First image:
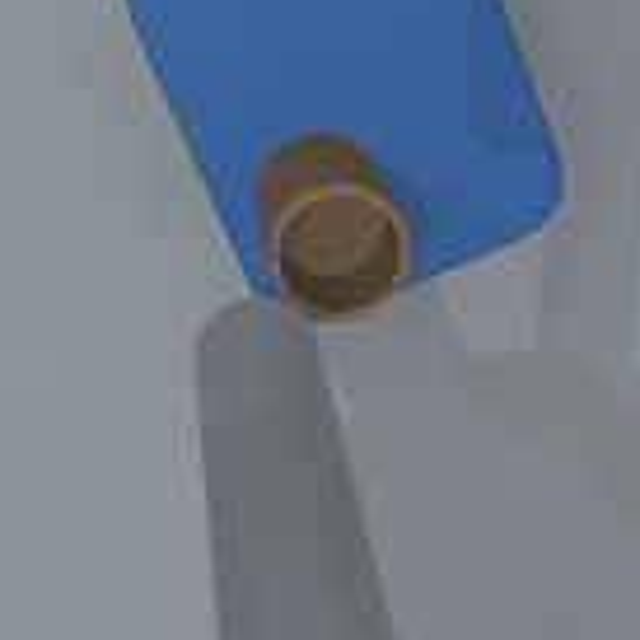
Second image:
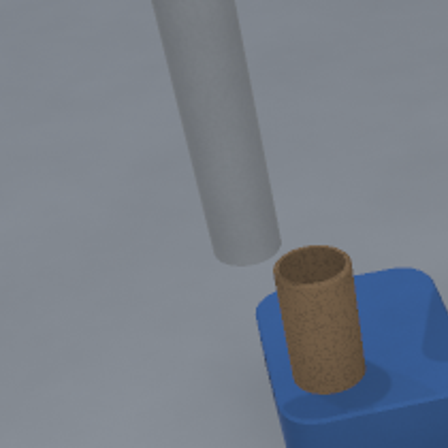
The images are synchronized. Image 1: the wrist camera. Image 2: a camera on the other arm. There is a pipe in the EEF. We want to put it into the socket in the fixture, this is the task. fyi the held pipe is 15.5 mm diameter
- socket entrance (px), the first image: (340, 254)
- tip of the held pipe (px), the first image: (257, 354)
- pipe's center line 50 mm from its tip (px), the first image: (293, 564)
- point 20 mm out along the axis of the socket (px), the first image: (357, 301)
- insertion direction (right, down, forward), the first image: [-0.17, -0.28, 0.94]
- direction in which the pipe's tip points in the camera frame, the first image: [-0.19, -0.35, 0.92]
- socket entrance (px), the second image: (312, 265)
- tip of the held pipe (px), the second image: (247, 245)
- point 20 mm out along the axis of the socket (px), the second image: (299, 188)
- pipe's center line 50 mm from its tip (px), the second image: (200, 31)
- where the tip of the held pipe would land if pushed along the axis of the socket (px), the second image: (255, 286)
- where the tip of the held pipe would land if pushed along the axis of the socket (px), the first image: (252, 327)
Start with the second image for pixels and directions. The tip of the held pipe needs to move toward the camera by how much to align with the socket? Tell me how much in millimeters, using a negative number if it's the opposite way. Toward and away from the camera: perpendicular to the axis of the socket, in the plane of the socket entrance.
-5
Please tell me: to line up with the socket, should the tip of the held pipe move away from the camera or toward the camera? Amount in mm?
away, 5 mm
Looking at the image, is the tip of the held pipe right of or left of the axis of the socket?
left
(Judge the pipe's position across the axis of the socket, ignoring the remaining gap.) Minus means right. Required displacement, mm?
-14 mm
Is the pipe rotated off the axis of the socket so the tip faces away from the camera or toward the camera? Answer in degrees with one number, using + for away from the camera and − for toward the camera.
4.4
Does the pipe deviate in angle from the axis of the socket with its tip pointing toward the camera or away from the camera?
away
